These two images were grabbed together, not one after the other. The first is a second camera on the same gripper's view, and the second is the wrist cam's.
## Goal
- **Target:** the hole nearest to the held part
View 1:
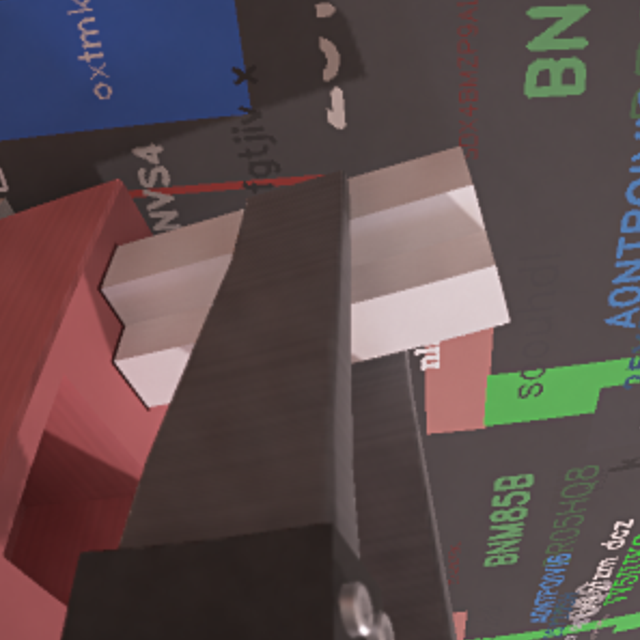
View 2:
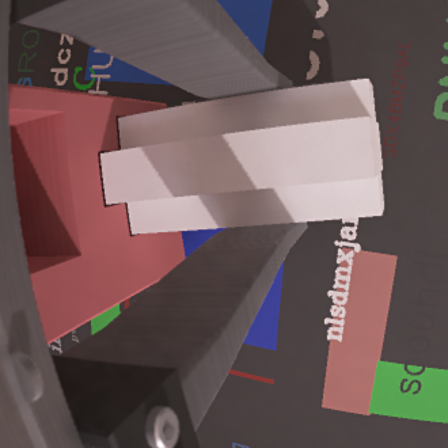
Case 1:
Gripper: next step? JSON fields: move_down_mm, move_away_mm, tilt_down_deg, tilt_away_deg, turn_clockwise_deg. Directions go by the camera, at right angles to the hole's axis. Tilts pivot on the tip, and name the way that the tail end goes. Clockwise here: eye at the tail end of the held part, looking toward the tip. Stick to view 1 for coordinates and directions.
{"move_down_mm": 0.0, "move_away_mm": 0.0, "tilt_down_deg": 0, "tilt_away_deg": 0, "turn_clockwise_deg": 0}
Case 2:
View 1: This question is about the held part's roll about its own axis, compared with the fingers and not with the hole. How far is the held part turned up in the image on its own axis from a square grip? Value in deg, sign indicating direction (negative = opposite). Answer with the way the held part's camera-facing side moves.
0
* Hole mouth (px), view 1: [147, 326]
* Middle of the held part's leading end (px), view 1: [148, 326]
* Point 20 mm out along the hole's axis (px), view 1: [215, 309]
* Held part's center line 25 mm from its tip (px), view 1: [234, 304]
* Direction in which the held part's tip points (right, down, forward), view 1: [-0.95, 0.27, 0.14]
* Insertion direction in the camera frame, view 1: [-0.95, 0.27, 0.14]
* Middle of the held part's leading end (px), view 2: [136, 174]
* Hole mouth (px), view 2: [135, 174]
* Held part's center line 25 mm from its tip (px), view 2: [194, 167]
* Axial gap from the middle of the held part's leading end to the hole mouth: 0.3 mm
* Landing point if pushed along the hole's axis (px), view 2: [135, 174]
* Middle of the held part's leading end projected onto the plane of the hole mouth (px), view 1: [147, 326]
